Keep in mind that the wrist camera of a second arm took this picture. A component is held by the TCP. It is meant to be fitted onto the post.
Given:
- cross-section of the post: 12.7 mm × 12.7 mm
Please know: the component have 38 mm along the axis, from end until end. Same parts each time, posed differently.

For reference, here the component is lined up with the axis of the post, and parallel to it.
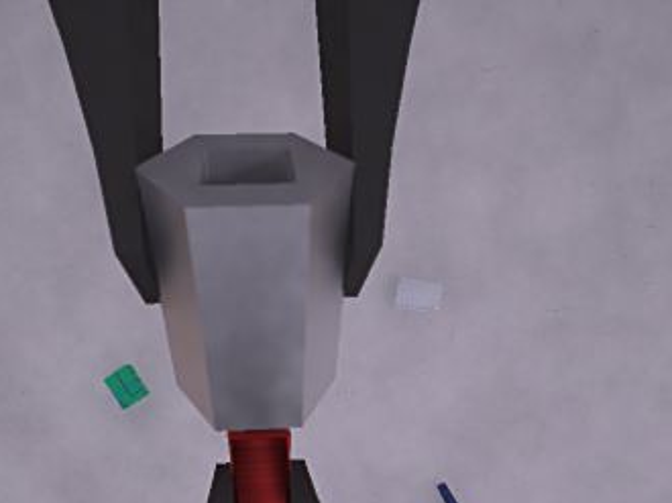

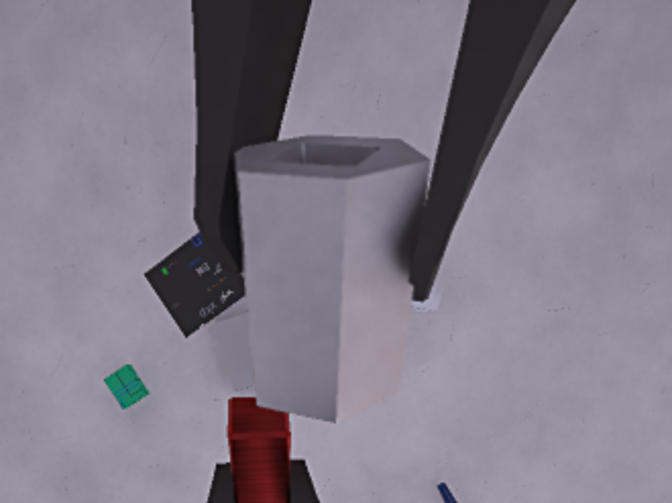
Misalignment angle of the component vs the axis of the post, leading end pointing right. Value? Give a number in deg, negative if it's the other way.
+2
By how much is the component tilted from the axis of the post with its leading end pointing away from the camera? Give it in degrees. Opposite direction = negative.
-7
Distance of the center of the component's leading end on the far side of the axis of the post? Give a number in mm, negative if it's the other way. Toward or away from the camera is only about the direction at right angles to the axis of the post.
+1.8
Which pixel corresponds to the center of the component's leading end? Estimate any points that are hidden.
(321, 378)
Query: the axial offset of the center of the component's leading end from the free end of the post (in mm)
7.7

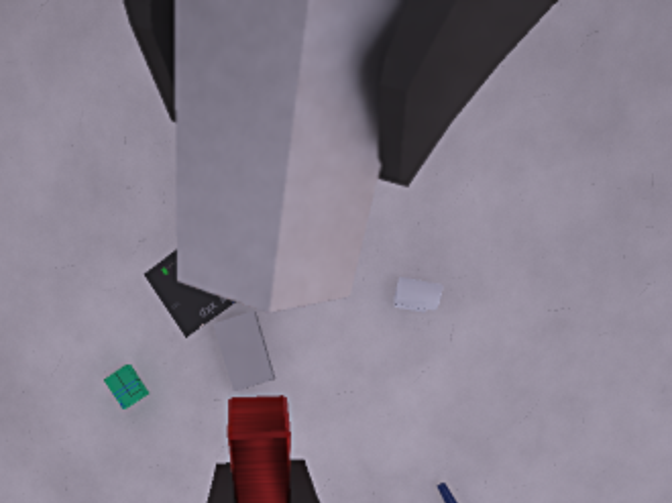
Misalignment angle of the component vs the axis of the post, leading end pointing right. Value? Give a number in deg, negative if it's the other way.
-8
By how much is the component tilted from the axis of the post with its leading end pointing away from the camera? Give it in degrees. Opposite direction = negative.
-5
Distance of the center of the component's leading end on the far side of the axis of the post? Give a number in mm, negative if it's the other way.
+1.5
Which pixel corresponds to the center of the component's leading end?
(262, 269)
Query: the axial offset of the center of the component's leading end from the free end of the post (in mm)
29.9

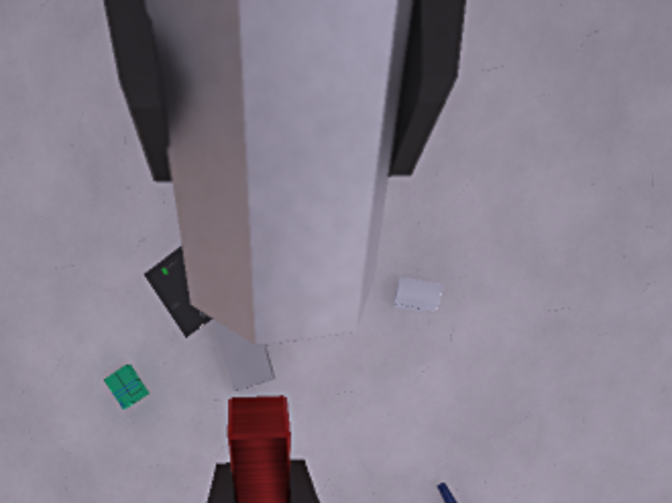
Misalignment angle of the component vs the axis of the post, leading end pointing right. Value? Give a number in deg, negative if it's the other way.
0
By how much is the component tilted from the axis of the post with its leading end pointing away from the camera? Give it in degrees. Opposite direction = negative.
0
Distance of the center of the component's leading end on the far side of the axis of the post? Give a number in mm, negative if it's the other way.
-1.7
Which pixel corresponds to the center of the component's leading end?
(284, 293)
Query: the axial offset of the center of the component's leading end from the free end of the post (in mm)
27.4

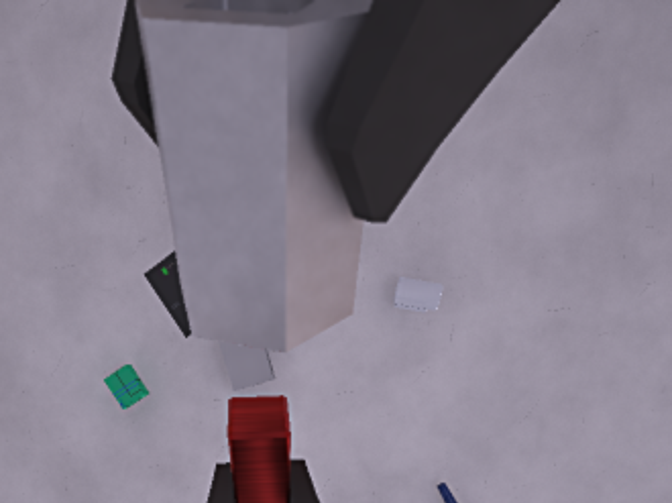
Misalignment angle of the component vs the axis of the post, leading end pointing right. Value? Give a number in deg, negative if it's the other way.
0
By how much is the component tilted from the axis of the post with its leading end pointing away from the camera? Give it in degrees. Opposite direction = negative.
0
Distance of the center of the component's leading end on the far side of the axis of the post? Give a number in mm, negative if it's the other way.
+1.0
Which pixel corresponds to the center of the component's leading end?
(264, 301)
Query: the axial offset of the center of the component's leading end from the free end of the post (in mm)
24.5

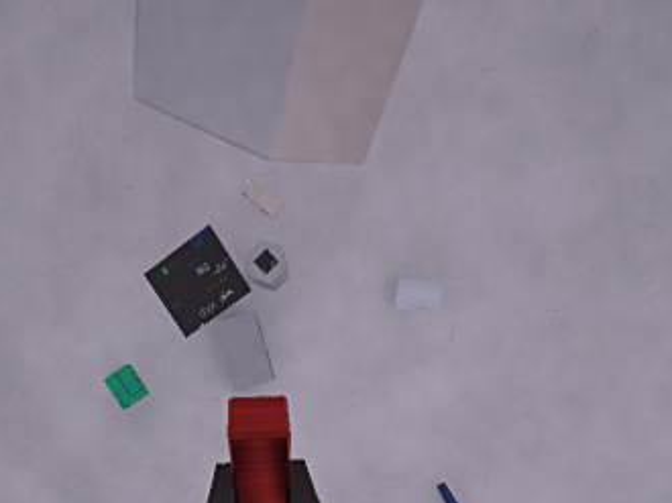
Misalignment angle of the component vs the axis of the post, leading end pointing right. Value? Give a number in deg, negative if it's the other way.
-17
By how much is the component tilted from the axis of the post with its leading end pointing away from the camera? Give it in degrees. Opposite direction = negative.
-1
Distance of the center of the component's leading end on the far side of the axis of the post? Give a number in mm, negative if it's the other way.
-5.5
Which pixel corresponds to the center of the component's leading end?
(247, 112)
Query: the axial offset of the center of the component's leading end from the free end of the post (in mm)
53.1

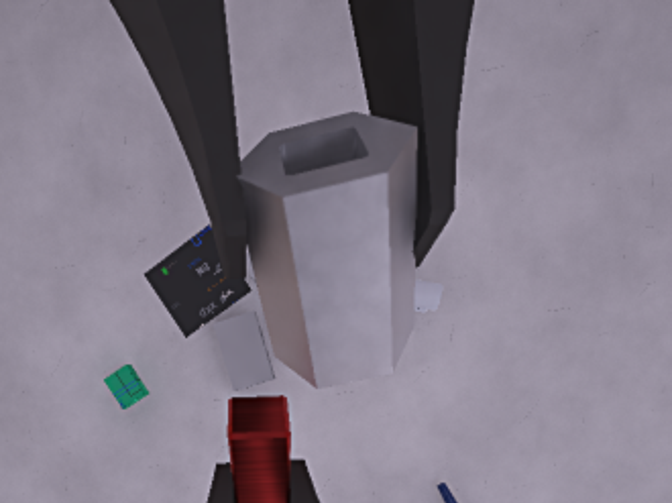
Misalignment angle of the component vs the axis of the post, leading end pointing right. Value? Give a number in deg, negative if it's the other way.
+10
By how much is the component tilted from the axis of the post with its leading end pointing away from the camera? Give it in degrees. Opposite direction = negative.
+3
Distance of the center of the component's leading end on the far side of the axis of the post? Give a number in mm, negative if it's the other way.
+17.0
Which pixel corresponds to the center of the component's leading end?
(343, 342)
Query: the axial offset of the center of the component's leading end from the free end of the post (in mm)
5.8

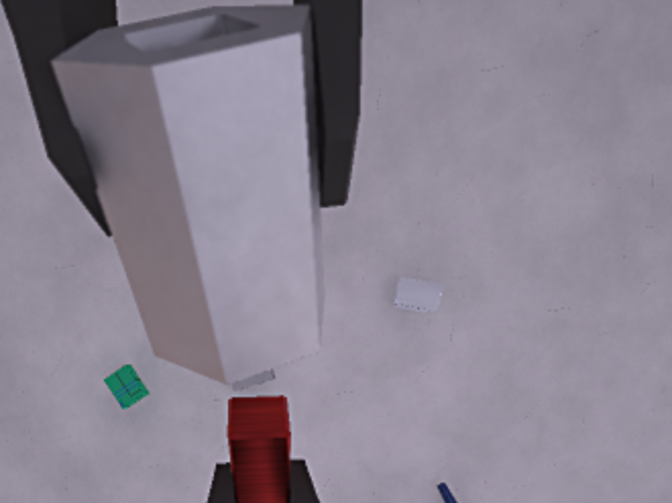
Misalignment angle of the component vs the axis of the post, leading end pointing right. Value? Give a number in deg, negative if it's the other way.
+6
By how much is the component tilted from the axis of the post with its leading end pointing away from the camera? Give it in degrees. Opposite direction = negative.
-1
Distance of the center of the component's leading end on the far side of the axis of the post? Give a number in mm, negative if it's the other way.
-3.9
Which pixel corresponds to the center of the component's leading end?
(242, 327)
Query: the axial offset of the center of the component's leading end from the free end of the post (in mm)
22.8
